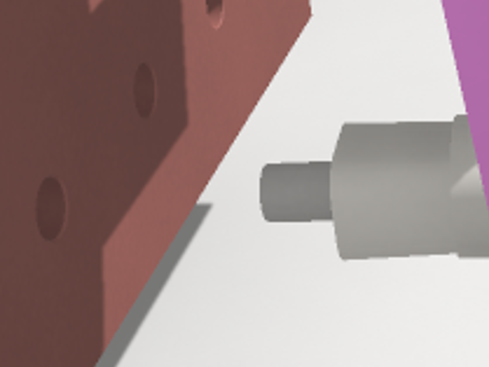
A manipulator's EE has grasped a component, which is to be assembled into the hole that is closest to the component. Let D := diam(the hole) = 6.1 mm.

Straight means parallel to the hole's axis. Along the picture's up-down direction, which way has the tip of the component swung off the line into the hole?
Downward
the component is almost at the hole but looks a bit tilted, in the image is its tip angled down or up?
its tip is angled down.
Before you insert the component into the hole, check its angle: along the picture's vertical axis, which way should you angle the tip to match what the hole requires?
Up
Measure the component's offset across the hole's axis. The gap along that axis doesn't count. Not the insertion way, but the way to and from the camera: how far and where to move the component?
2.6 mm closer to the camera
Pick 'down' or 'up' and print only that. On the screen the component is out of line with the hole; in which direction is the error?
up
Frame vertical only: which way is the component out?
Toward the top
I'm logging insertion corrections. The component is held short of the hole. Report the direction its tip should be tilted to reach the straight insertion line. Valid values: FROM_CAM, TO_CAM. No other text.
FROM_CAM
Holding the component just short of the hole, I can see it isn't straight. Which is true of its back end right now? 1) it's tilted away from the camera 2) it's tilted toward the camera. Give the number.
1
